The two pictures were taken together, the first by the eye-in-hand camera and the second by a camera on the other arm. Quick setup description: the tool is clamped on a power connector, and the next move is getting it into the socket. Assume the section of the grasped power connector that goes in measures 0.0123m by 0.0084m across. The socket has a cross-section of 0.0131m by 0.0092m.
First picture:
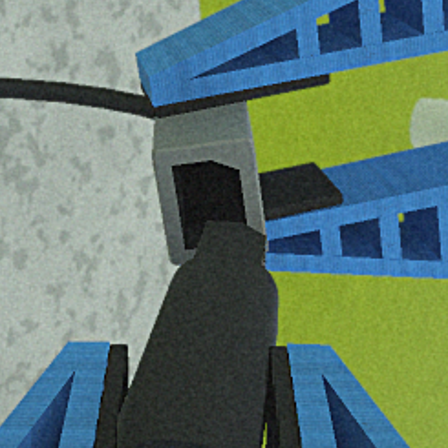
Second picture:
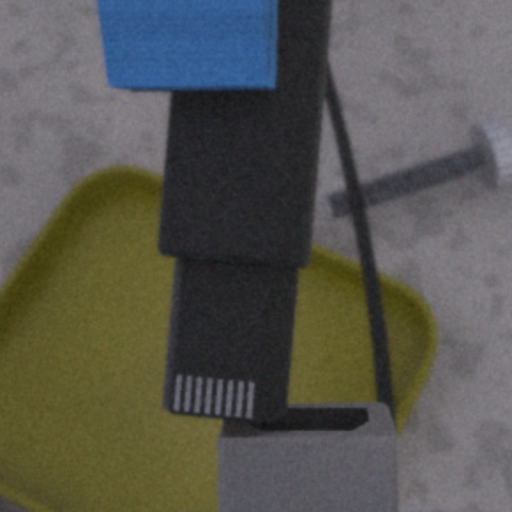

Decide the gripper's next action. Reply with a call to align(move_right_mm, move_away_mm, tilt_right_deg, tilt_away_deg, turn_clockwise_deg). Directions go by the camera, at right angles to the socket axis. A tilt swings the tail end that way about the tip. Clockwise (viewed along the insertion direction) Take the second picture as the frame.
align(9.0, 1.9, -6, -7, -9)
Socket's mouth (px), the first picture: [210, 204]
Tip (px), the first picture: [236, 262]
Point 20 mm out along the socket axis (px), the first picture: [215, 271]
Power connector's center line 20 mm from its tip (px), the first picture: [220, 325]
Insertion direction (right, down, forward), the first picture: [0.01, -0.34, 0.94]
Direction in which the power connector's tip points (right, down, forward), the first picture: [0.16, -0.26, 0.95]
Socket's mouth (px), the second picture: [307, 419]
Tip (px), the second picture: [221, 414]
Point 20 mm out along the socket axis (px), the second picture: [306, 229]
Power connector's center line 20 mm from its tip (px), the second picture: [238, 220]
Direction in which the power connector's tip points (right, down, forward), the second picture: [-0.09, 1.00, 0.01]
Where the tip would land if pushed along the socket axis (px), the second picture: [221, 425]
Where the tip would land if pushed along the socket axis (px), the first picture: [235, 258]
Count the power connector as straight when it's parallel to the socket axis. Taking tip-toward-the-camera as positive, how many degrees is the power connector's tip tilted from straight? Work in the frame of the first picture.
-5 degrees
